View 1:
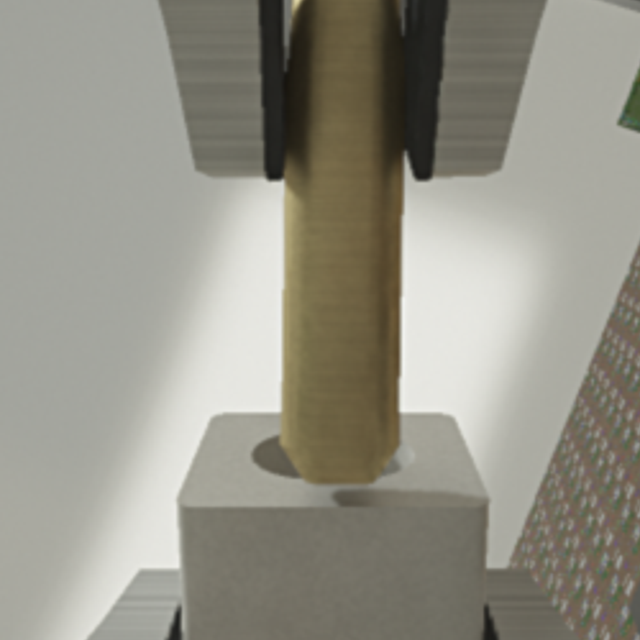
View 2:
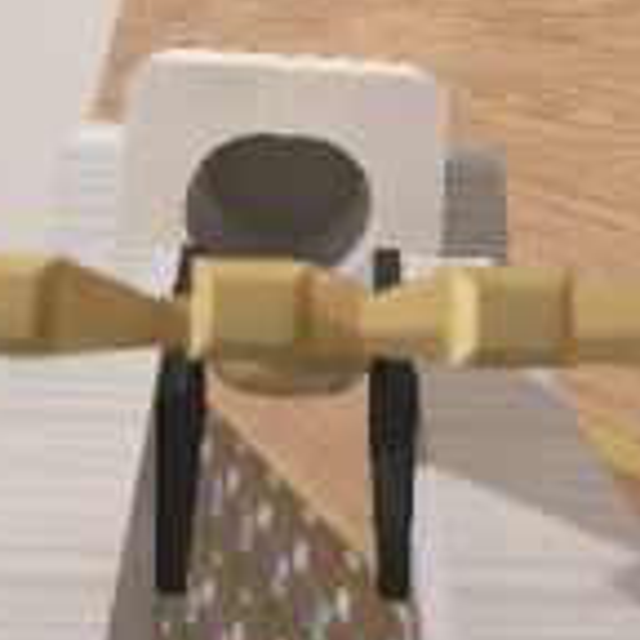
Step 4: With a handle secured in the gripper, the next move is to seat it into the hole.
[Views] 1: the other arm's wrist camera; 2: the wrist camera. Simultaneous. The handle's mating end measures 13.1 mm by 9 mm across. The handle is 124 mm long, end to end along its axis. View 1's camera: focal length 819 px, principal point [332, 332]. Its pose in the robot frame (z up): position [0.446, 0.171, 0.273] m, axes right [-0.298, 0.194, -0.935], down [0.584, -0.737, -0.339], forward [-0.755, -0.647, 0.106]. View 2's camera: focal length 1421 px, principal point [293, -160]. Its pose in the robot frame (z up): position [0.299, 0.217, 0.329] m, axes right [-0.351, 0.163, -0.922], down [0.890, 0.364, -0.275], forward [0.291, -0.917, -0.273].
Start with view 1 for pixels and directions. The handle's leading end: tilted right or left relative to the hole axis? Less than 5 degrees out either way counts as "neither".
neither
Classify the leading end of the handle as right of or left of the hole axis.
Right
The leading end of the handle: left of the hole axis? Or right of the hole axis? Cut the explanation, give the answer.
Right
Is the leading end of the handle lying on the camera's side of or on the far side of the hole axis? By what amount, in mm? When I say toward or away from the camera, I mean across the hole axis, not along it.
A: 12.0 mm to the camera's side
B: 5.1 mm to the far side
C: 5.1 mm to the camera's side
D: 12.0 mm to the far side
A
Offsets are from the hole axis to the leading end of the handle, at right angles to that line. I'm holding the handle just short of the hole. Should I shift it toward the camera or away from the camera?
I should shift it away from the camera.
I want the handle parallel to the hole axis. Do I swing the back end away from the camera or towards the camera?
Towards
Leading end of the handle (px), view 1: [339, 480]
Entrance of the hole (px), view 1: [332, 452]
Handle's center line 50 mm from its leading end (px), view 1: [346, 20]
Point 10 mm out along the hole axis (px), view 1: [332, 375]
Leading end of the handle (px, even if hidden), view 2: [280, 334]
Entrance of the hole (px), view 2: [280, 212]
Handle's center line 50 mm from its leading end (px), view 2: [292, 331]
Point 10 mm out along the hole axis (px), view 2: [279, 227]
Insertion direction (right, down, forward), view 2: [0.00, 0.11, 0.99]
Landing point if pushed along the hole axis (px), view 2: [280, 330]
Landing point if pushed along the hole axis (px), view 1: [339, 494]
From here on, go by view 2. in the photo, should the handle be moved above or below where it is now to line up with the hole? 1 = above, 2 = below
1
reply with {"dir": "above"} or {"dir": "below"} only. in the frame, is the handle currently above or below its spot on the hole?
{"dir": "below"}
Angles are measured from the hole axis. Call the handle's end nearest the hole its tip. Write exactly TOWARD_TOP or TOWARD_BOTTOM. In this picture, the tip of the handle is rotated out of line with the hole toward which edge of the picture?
TOWARD_BOTTOM
